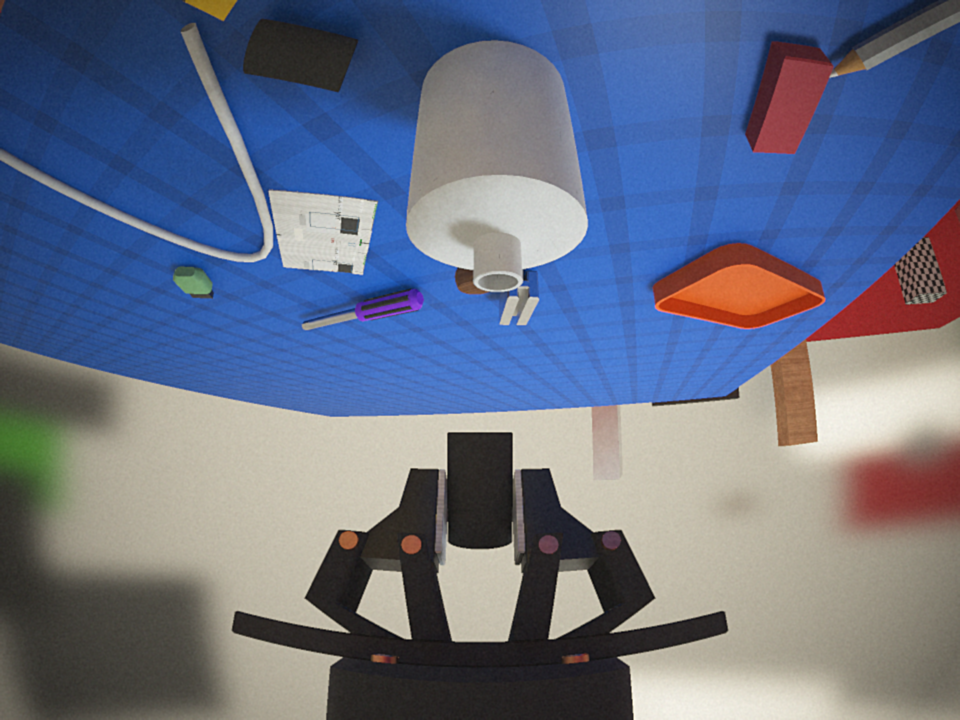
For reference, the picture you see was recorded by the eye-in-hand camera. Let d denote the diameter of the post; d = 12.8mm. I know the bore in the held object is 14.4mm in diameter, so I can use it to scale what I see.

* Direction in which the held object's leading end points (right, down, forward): [0.00, -0.98, 0.17]
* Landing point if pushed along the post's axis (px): (479, 303)
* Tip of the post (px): (498, 282)
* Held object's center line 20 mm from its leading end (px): (480, 504)
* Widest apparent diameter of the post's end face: 49 px
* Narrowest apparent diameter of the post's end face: 20 px

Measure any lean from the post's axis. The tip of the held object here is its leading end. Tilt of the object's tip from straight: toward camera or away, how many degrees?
Toward, 3.4°
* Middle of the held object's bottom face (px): (480, 431)

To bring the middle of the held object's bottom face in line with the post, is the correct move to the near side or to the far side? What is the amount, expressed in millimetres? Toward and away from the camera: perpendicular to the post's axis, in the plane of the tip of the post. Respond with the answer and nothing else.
Near side, 14.9 mm

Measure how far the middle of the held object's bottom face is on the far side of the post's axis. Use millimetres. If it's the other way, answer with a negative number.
14.9
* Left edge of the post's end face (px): (473, 282)
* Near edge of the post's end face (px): (498, 271)
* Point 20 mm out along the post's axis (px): (499, 357)
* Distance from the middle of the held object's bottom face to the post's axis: 15.7 mm
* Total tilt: 3.4°
